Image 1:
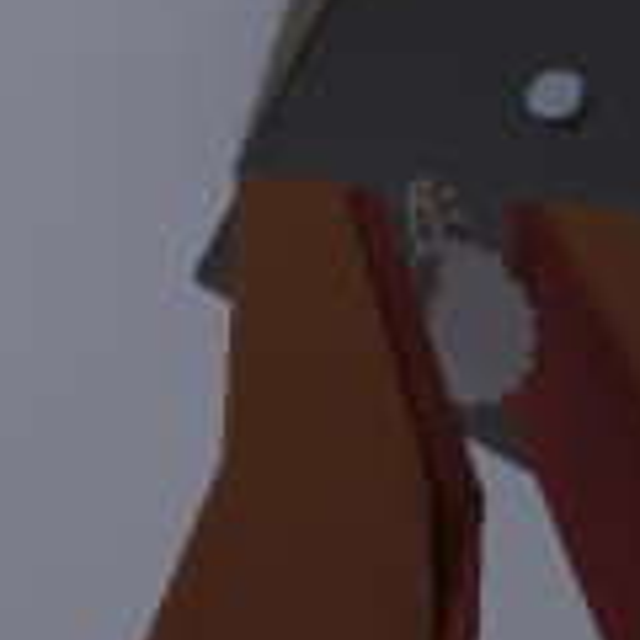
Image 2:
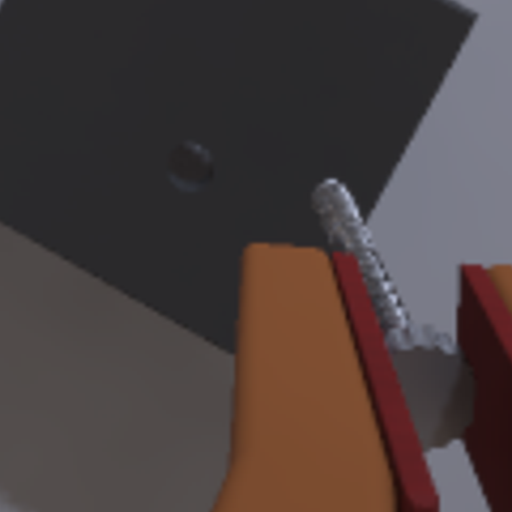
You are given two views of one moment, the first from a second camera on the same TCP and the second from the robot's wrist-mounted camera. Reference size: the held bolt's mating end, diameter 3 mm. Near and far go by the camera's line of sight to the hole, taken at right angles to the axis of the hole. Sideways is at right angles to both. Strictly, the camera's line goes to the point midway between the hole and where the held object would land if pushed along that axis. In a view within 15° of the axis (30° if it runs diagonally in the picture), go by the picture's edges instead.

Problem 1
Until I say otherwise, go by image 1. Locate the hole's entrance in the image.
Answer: [559, 101]

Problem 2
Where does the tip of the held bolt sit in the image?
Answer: [431, 198]

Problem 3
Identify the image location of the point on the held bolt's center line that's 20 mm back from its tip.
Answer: [454, 301]

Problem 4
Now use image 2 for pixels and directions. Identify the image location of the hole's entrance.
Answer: [190, 167]

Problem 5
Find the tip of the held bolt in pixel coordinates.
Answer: [330, 197]

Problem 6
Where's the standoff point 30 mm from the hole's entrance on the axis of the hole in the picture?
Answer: [197, 324]

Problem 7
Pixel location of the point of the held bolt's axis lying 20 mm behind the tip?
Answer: [402, 357]

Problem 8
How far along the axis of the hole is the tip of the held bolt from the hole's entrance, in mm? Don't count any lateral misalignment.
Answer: 12 mm

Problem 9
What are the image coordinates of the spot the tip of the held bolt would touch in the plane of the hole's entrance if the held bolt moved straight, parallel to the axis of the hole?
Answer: [313, 146]

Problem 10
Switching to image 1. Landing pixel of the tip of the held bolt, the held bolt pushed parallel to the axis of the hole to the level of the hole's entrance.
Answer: [401, 127]

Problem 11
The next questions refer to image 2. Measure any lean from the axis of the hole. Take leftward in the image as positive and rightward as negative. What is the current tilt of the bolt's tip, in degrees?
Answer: 4.6°

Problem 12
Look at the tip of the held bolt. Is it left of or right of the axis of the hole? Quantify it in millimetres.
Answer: right, 11 mm

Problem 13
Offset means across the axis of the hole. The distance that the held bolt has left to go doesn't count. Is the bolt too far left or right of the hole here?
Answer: right

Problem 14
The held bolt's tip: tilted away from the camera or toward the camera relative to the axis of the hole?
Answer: toward

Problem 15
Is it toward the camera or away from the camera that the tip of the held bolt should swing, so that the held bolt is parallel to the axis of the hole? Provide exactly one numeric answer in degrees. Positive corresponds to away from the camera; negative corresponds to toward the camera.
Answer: +9.4
